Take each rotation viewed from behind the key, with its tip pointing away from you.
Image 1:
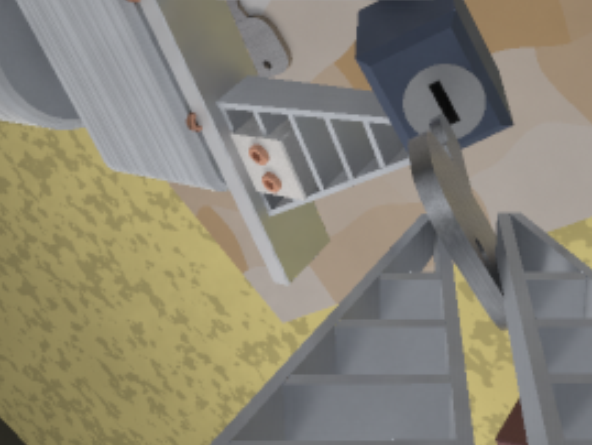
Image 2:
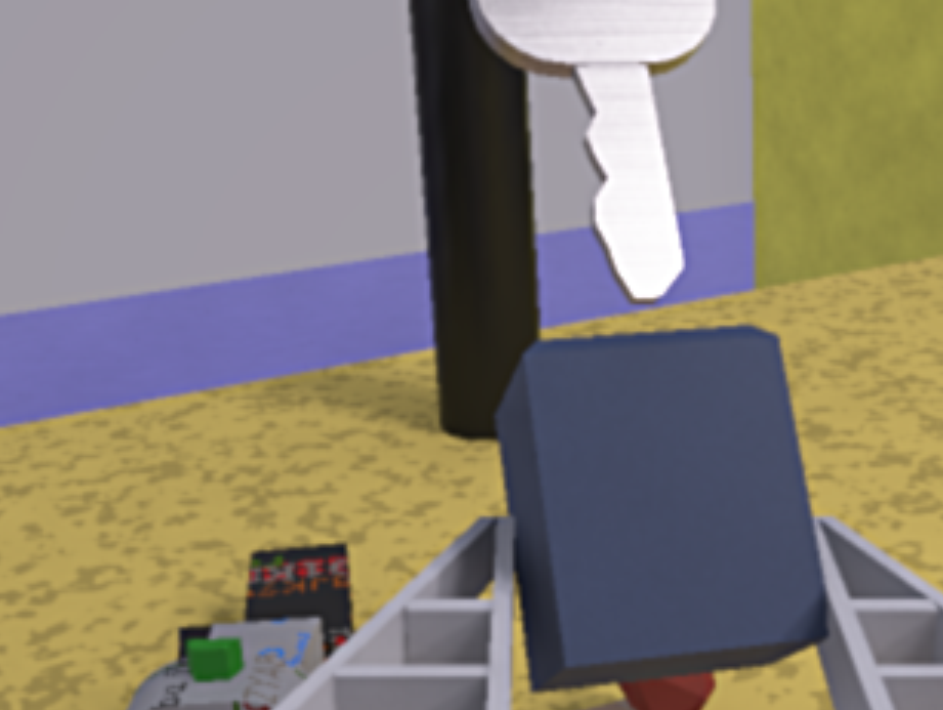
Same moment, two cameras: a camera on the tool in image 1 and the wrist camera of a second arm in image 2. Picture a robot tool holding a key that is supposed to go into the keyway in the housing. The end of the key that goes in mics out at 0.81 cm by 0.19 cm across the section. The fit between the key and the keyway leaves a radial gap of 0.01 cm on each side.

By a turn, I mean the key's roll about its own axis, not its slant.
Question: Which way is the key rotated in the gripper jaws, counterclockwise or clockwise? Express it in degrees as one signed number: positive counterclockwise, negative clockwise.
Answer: 30
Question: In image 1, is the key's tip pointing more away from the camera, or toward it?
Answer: Away
